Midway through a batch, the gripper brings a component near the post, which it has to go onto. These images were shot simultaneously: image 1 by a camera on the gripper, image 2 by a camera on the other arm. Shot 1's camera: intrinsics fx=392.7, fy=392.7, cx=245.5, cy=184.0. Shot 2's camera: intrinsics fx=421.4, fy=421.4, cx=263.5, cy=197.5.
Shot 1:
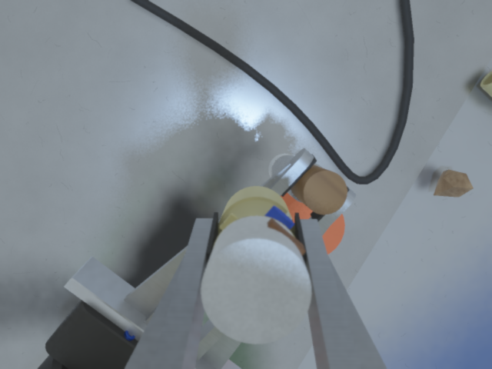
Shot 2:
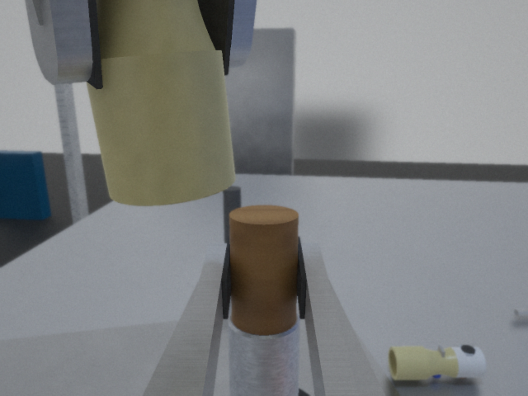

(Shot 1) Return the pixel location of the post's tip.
[325, 192]
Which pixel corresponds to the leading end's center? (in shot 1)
[256, 218]
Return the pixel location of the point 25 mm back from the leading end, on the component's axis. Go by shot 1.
[256, 238]
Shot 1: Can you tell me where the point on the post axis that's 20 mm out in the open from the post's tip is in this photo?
[342, 202]
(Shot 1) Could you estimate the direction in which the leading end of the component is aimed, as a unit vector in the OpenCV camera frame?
[0.03, -0.13, 0.99]
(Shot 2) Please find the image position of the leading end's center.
[174, 186]
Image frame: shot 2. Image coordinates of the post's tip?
[263, 213]
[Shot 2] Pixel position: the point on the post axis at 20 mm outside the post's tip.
[263, 129]
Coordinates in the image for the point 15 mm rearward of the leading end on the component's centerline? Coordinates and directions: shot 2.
[161, 101]
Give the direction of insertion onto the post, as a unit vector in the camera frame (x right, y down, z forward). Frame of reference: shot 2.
[0.00, 0.97, 0.25]
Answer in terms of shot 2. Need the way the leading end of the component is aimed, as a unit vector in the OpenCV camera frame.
[0.08, 0.95, 0.31]
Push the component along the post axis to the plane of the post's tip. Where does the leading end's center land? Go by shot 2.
[177, 248]
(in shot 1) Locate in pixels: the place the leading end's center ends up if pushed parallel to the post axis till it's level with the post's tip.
[252, 211]
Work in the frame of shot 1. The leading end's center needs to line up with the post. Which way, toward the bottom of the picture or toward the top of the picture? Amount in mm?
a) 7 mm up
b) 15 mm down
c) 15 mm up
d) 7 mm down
a
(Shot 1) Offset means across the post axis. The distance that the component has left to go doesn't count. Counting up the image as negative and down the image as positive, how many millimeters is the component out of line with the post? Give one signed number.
+7 mm
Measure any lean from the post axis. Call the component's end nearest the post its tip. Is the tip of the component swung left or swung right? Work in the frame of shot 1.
It's swung right.
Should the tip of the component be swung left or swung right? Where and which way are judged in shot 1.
It should be swung left.
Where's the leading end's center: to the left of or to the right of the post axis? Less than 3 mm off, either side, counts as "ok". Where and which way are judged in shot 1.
Left
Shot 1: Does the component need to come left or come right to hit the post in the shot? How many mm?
Right, 27 mm
